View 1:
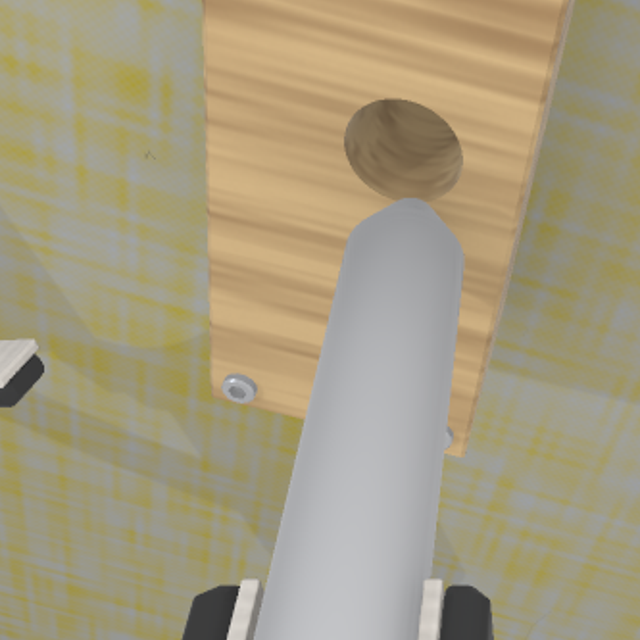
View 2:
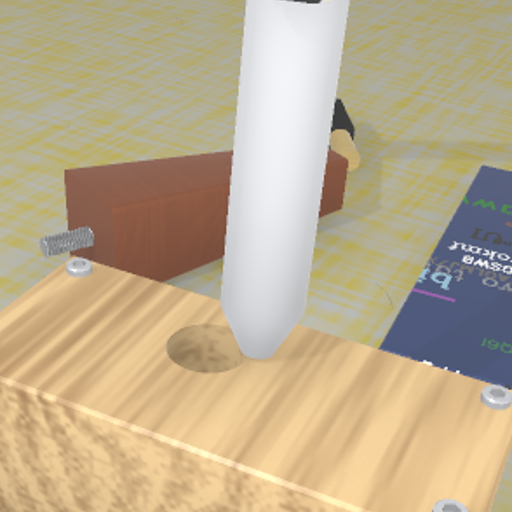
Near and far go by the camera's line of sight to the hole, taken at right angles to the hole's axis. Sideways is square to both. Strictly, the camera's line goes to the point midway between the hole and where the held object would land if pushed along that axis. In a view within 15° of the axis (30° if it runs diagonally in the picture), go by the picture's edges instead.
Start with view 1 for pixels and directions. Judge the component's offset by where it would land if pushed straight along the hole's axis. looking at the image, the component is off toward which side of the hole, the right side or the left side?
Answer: the right side

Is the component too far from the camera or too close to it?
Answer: Too far from the camera, by 8.8 mm.

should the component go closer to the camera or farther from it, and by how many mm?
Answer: closer to the camera, 8.8 mm

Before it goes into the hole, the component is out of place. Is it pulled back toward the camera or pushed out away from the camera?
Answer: Pushed out

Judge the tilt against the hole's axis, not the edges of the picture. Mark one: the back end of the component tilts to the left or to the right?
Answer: right

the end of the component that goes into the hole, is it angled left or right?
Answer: left

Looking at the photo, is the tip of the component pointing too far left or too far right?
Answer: It's pointing too far left.
